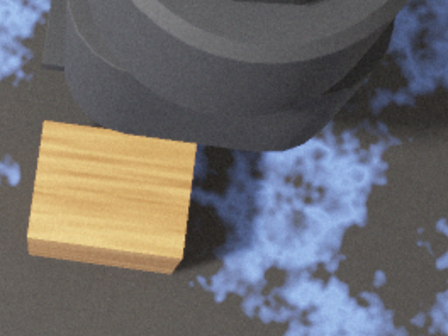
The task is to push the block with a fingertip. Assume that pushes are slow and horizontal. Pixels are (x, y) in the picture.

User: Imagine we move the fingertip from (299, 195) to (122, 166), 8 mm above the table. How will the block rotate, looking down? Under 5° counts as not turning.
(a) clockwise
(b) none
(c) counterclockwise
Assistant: c
